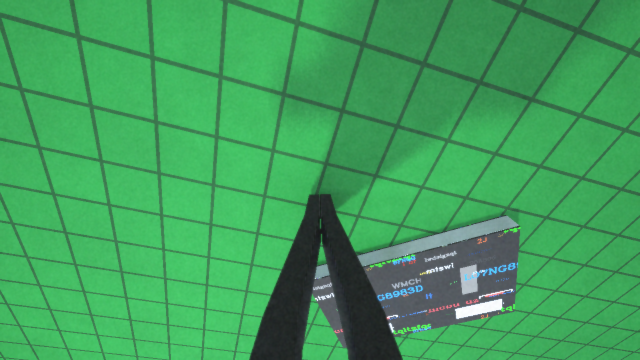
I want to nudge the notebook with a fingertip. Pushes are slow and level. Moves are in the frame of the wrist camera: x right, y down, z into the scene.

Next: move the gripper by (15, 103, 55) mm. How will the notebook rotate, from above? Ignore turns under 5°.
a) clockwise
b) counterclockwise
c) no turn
b
